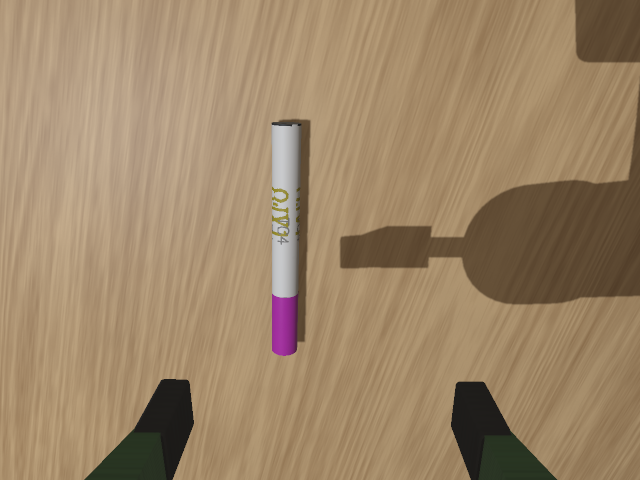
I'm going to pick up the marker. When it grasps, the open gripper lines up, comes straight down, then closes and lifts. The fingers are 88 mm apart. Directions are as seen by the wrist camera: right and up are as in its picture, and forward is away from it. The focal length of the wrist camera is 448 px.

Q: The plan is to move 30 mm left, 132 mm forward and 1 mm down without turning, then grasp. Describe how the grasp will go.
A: It's held firmly, and lifts cleanly.
